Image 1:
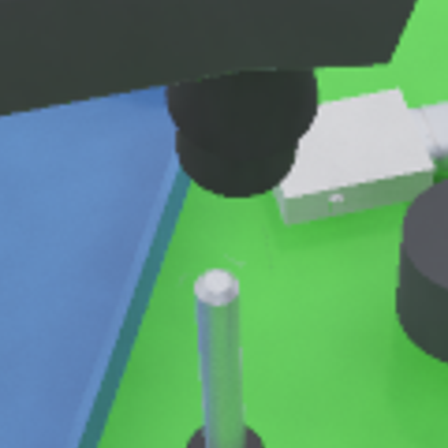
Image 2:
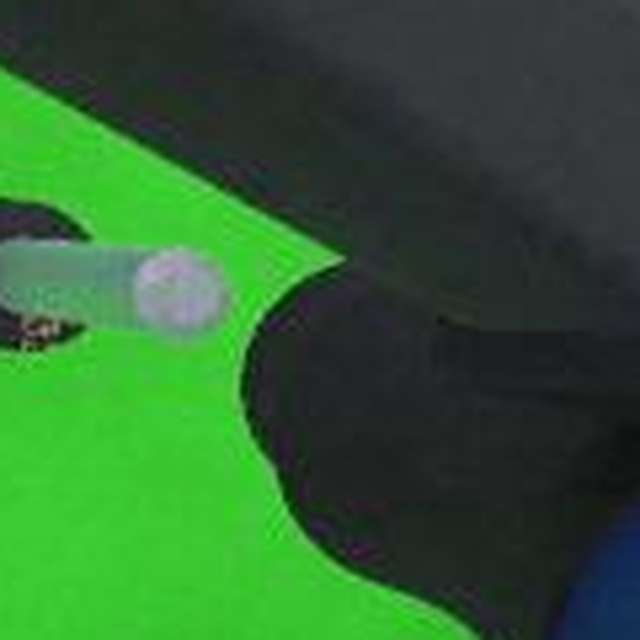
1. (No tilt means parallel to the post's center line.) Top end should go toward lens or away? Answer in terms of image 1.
away

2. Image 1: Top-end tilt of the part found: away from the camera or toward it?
The top end is tilted 9.7° toward the camera.

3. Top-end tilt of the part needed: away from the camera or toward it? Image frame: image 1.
The top end needs tilting 9.7° away from the camera.

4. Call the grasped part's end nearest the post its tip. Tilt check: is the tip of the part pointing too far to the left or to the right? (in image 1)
left

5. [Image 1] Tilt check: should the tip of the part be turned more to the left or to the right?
right

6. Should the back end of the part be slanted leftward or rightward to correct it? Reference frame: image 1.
It should be slanted leftward.

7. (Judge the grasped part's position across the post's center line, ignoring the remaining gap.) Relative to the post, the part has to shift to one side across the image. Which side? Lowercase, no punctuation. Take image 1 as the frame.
left

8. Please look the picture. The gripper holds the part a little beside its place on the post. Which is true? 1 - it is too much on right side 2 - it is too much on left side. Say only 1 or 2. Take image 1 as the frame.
1

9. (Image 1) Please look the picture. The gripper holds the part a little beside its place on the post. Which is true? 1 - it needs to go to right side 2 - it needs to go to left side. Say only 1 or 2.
2

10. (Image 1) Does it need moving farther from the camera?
Yes.
